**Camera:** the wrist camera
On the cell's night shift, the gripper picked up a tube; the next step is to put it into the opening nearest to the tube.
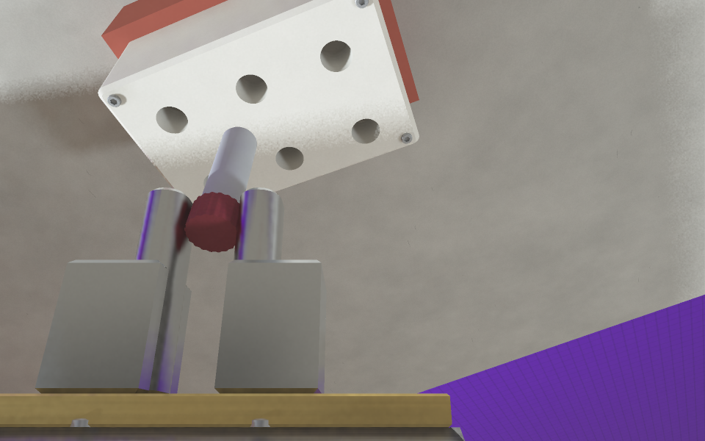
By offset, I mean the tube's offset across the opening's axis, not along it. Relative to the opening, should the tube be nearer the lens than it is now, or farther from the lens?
Farther

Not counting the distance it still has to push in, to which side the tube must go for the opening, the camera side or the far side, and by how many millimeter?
To the far side, 5 mm.

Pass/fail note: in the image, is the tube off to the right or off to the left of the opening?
Off to the left

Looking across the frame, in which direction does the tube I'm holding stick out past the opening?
To the left.

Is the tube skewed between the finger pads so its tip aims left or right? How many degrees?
0°

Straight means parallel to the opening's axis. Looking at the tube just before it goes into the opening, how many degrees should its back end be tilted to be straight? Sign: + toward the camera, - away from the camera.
+3°

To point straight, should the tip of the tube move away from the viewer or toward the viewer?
away

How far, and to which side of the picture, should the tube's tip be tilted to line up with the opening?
5° to the left

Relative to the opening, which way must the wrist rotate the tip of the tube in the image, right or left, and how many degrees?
Left, 5 degrees

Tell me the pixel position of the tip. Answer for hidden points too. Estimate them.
(240, 140)

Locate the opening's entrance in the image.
(251, 89)

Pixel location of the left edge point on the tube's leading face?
(224, 136)

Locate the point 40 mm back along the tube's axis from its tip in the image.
(212, 232)

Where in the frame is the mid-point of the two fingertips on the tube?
(218, 199)

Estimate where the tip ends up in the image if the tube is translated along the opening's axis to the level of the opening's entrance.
(249, 75)
